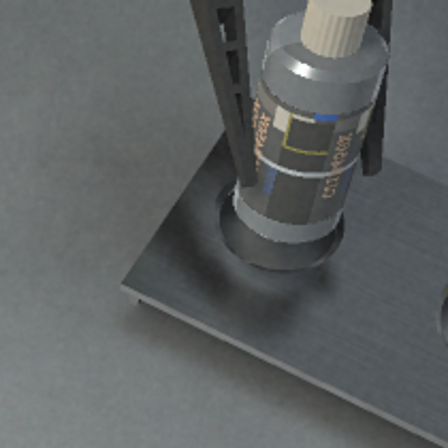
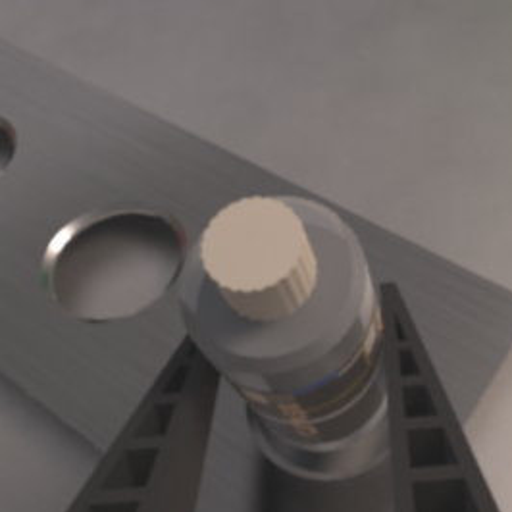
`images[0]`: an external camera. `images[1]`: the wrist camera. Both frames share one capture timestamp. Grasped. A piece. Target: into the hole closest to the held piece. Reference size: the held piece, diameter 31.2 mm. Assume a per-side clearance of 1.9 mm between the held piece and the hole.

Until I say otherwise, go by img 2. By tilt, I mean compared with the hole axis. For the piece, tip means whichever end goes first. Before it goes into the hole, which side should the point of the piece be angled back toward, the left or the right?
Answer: It should be angled back toward the left.
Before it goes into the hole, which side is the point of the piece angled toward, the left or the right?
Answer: It's angled toward the right.
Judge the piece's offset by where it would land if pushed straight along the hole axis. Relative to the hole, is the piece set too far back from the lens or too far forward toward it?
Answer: Too far back from the lens, 1.0 mm.
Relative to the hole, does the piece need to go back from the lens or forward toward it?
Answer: Forward toward the lens, 1.0 mm.
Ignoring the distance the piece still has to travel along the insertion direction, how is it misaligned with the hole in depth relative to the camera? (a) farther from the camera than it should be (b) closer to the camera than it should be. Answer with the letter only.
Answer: a
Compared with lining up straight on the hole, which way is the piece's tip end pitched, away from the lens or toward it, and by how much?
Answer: Away from the lens, 9°
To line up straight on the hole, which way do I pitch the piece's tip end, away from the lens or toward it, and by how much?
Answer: Toward the lens, 9°
